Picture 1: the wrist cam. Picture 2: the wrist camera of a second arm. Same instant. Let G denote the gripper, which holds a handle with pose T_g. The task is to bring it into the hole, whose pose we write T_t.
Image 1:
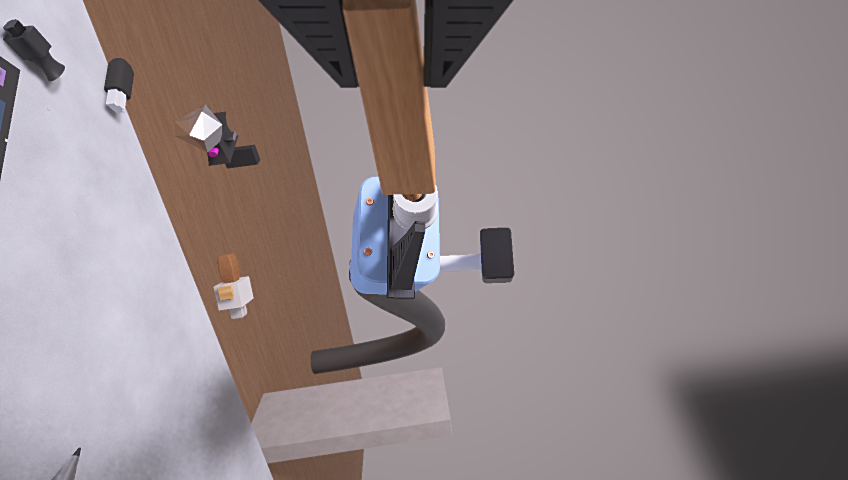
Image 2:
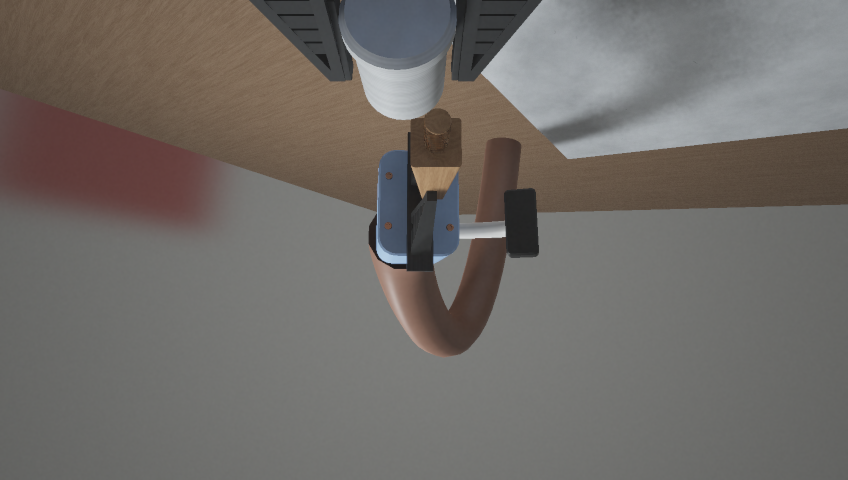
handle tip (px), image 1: [411, 190]
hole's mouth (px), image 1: [415, 192]
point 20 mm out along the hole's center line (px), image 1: [414, 174]
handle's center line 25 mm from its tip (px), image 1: [407, 165]
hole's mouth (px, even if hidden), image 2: [403, 82]
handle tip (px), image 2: [437, 120]
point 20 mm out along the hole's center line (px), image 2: [406, 116]
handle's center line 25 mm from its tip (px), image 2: [435, 145]
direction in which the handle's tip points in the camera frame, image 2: [0.00, -0.11, -0.99]
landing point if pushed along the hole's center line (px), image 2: [440, 78]
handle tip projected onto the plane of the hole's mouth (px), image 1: [412, 211]

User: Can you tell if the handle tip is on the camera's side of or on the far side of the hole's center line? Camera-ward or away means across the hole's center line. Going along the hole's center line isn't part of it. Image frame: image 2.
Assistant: far side

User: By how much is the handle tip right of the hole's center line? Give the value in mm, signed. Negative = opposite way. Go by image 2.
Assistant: 10.5

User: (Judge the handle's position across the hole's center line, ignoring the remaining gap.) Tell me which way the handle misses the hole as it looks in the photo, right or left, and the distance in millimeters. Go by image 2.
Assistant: Right, 10.5 millimeters

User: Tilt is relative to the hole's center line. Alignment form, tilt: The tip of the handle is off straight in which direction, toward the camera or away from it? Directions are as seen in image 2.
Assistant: The tip is off straight by 3° toward the camera.

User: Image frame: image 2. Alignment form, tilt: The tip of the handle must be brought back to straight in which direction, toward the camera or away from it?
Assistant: The tip must be brought back 3° away from the camera.

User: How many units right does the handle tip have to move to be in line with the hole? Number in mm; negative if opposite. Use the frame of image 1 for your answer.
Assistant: 1.5

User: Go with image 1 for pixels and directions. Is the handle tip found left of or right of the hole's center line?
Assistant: left
